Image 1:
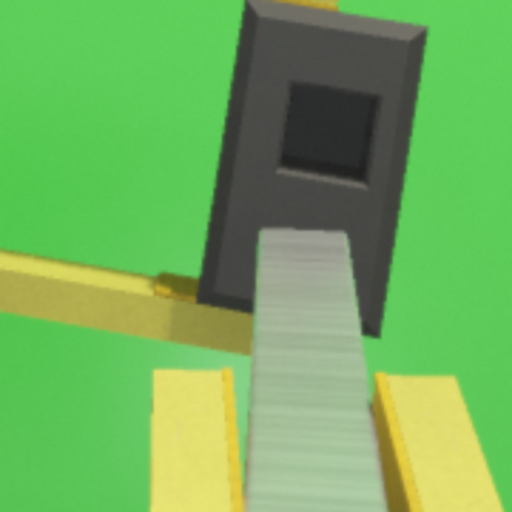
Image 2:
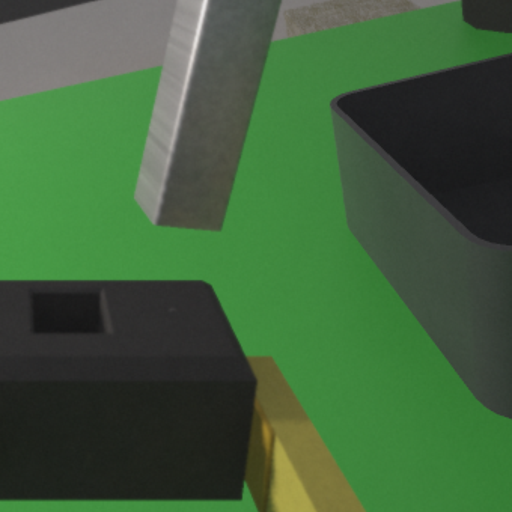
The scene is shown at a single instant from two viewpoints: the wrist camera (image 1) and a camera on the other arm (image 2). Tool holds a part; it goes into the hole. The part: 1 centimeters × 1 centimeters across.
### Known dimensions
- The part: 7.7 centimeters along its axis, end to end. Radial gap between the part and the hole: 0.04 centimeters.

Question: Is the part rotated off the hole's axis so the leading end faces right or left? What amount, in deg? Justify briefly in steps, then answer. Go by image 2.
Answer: Leading end at (176, 213)
20 mm back along its center line: (208, 77)
If it were straight, that would be at (187, 77)
The difference has a component of 22.8 px right
At about 7.7 px/mm, that's 22.8 / 7.7 = 3.0 mm
Its rear end leans asin(3.0 / 20) = 9° that way, so its leading end points left
Final answer: Left, 9°
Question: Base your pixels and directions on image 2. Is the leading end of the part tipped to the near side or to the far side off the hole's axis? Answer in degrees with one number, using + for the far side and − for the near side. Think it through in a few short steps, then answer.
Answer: If it were straight, the part would be seen about 64° from end-on
It's seen about 69° from end-on
Its rear end leans 69 - 64 = 5° to the far side, so its leading end points to the near side
Final answer: -5
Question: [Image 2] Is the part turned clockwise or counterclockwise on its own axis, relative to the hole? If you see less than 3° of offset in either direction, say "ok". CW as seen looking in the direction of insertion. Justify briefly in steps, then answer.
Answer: Across its leading end, its midline runs from (142, 210) to (209, 216)
Matched to the hole, that would run from (141, 208) to (210, 218)
So it's rolled about 7° counterclockwise
Final answer: Counterclockwise
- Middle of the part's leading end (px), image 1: (301, 272)
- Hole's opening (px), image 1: (328, 134)
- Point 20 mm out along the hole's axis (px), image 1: (330, 147)
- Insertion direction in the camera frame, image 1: [0.13, 0.06, 0.99]
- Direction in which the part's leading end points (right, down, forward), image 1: [0.10, -0.10, 0.99]
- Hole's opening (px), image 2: (68, 309)
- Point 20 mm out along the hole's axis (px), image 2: (72, 187)
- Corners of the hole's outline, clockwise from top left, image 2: (32, 289), (100, 289), (109, 330), (33, 330)
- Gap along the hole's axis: 16.4 mm
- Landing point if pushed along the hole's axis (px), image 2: (168, 312)
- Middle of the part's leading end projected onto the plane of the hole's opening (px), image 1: (302, 249)
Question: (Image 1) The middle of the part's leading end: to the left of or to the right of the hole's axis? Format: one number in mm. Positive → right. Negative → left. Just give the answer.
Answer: -3.3
